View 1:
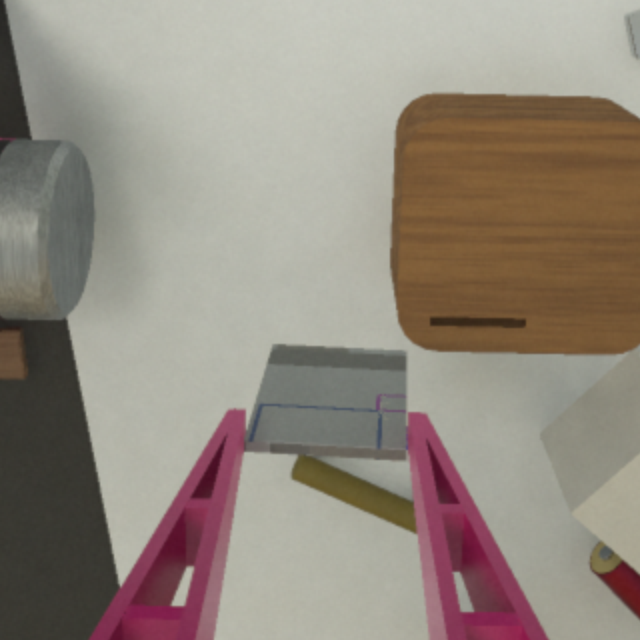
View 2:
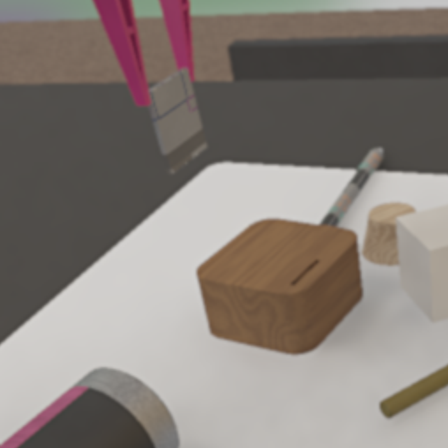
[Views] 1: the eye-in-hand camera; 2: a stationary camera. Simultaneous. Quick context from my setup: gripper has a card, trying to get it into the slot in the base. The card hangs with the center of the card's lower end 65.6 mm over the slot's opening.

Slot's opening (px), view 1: (477, 322)
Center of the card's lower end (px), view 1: (339, 352)
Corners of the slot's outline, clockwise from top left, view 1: (430, 316), (526, 318), (525, 327), (429, 325)
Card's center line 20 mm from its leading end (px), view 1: (331, 409)
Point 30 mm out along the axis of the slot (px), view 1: (497, 378)
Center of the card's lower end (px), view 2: (188, 160)
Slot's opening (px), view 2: (305, 272)
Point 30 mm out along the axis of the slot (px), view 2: (296, 212)
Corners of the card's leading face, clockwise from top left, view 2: (167, 173), (203, 146), (207, 147), (172, 174)
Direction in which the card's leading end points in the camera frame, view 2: [0.11, 0.75, 0.66]
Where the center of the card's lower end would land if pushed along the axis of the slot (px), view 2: (219, 302)
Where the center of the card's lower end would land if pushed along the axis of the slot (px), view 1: (339, 232)
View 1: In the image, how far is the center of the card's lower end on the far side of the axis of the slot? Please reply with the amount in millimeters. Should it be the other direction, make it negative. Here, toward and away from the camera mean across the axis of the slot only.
-31
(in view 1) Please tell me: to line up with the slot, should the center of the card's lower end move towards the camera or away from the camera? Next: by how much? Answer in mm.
31 mm away
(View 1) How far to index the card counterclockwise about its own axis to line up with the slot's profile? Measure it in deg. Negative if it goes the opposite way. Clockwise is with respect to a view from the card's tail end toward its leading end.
0
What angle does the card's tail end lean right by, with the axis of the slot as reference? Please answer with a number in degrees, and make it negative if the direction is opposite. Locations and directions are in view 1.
-4
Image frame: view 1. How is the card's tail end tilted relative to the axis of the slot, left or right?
Left
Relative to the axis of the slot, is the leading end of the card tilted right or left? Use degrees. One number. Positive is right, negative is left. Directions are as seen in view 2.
2
